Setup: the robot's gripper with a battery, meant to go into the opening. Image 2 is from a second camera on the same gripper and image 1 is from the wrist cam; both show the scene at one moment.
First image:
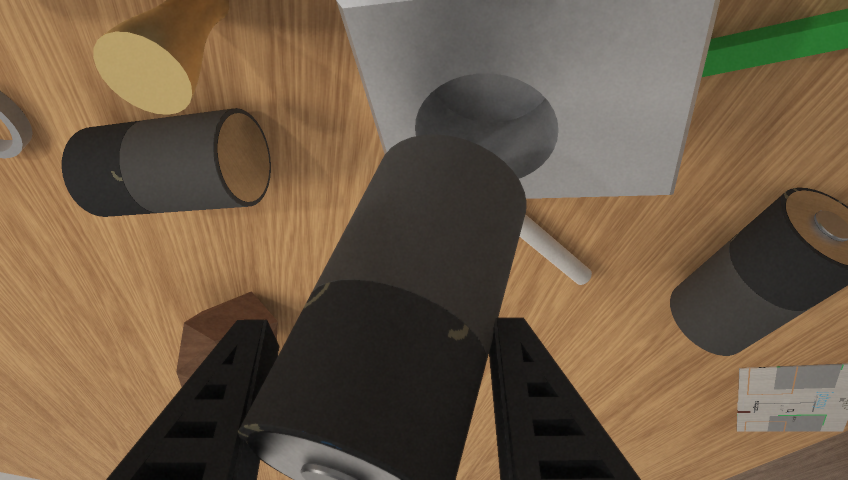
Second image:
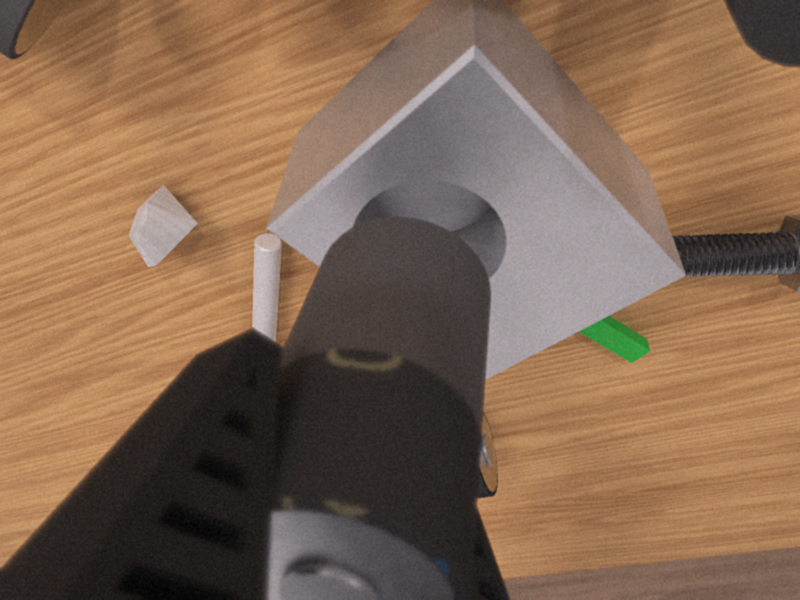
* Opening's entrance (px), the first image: (485, 134)
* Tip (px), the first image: (450, 194)
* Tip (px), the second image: (403, 291)
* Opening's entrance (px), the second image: (428, 245)
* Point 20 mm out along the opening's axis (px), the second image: (424, 311)
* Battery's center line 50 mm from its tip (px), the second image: (348, 512)
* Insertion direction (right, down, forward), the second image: [0.07, -0.70, 0.71]
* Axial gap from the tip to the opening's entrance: 19.6 mm
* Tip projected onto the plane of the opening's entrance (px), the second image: (409, 227)
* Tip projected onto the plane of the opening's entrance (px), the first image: (458, 134)
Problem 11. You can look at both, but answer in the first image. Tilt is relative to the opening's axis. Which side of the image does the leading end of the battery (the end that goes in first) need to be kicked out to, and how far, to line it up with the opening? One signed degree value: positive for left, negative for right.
10°
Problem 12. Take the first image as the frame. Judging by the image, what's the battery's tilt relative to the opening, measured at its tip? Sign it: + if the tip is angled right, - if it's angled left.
10°
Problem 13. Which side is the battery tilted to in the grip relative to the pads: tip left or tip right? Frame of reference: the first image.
Right
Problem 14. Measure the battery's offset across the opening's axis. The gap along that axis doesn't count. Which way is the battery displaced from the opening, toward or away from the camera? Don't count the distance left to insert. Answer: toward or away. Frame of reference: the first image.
away
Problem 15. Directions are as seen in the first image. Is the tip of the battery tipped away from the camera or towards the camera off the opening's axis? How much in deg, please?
0 degrees
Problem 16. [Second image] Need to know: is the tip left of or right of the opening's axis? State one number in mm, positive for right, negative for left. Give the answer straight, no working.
-4.3
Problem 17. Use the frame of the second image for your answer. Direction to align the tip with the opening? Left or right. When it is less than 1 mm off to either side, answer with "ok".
Right
